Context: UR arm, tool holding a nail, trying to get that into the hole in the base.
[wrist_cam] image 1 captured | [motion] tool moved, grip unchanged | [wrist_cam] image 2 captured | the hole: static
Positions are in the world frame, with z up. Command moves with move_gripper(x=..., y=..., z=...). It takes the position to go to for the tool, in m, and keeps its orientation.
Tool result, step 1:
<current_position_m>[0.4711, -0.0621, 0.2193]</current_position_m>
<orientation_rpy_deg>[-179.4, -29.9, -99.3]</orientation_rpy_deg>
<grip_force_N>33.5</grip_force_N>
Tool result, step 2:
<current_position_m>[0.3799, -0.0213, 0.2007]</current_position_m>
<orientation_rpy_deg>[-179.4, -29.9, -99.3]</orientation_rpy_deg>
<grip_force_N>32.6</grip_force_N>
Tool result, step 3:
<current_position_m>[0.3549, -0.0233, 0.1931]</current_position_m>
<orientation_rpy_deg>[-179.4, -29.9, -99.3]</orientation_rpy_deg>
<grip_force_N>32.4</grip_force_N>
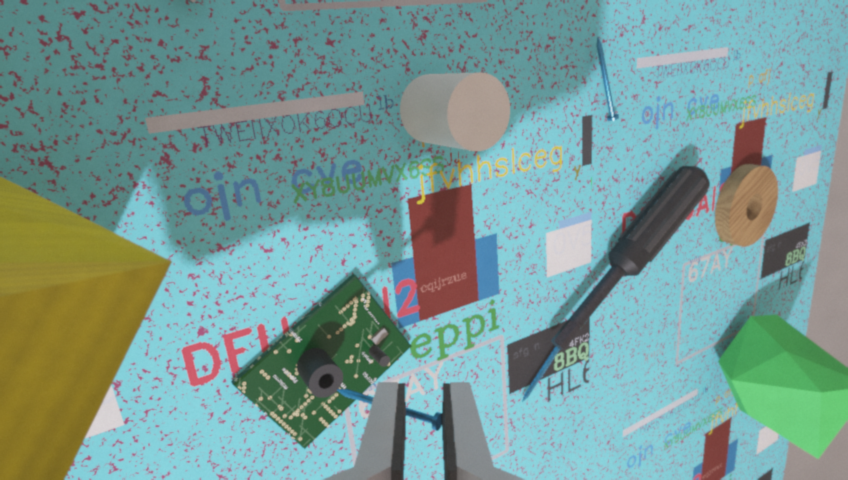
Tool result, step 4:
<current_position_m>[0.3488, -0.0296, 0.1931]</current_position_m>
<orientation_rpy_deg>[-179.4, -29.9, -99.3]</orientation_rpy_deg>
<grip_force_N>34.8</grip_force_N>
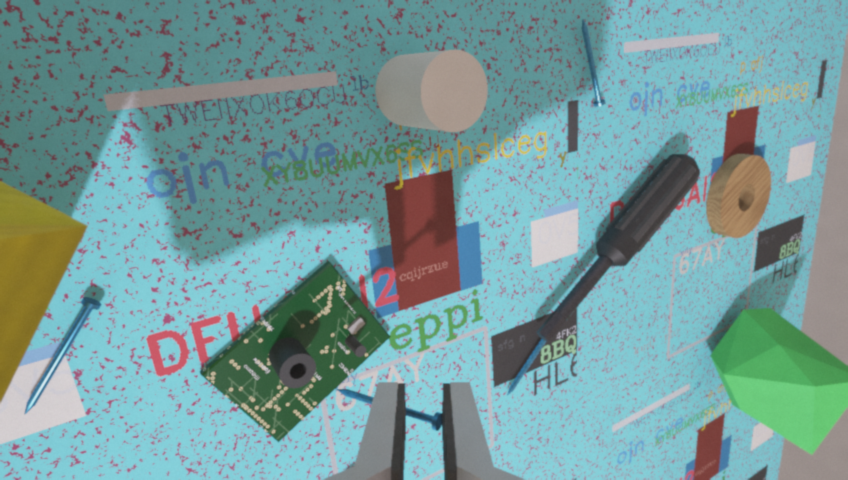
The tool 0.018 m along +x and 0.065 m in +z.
move_gripper(x=0.3668, y=-0.0296, z=0.2581)
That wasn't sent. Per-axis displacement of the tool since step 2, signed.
[-0.0311, -0.0083, -0.0076]
